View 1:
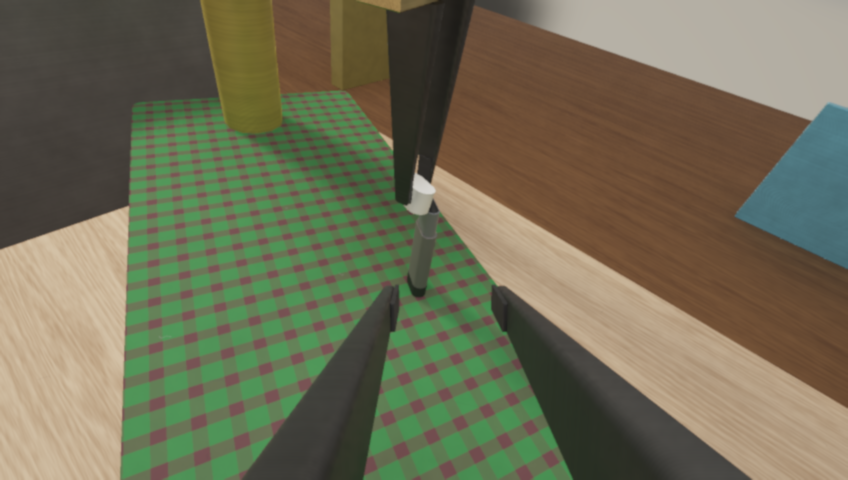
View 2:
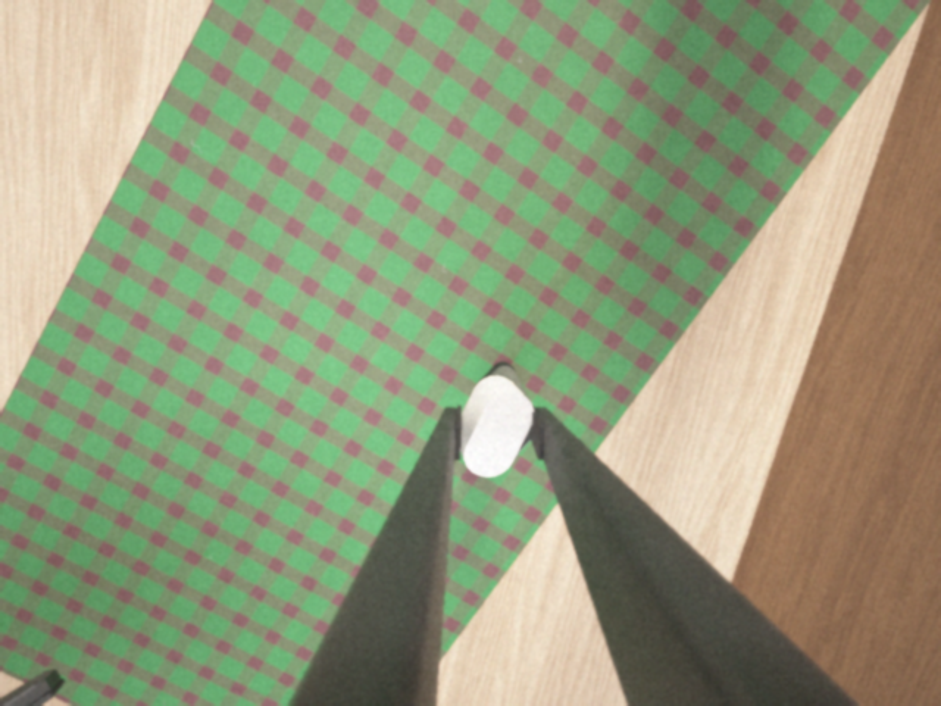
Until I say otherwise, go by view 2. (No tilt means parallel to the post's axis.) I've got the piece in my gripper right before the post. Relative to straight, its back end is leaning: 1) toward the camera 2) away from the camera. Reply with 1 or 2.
2

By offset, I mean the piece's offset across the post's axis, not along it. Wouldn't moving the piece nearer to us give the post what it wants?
No

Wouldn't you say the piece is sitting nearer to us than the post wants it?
Yes

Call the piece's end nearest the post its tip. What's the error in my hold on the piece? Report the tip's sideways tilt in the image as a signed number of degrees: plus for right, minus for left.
-9°

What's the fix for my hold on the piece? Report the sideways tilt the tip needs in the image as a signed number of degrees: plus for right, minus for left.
9°

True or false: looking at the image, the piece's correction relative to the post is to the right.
True

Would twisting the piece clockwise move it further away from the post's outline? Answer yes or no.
No

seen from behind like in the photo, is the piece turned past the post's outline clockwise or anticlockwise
anticlockwise

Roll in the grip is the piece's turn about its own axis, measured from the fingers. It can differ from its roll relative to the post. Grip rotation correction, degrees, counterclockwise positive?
+26°

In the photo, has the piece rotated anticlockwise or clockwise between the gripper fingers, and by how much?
It has rotated 26° clockwise between the fingers.
